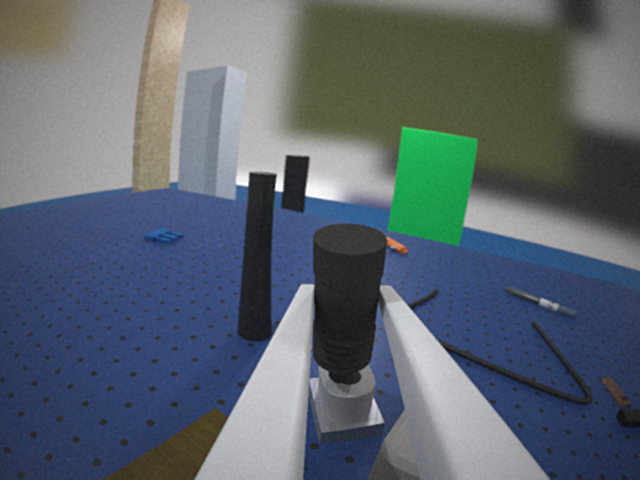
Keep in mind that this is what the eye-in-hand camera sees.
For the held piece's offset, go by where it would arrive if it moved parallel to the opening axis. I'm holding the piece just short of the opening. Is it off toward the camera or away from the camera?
It's off toward the camera.
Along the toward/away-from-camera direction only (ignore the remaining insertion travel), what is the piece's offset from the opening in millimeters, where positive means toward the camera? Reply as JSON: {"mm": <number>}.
{"mm": 2}
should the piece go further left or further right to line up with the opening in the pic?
further right
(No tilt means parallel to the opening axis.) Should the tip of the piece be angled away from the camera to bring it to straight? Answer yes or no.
no
